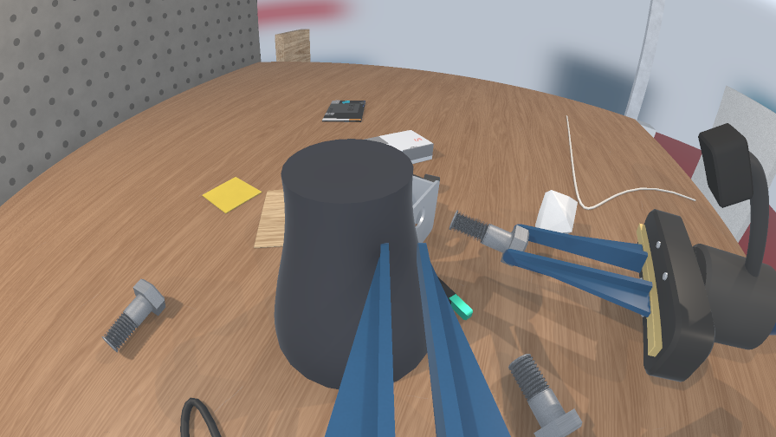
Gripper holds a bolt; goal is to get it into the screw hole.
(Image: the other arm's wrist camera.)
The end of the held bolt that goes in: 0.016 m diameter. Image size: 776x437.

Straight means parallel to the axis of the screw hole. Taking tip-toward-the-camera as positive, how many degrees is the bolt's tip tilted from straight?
9 degrees
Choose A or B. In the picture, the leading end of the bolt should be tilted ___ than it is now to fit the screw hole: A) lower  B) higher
A
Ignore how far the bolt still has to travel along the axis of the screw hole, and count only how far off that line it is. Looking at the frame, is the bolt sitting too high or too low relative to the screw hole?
Too high
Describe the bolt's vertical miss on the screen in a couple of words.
Too far up
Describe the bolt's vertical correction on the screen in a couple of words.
Move it down
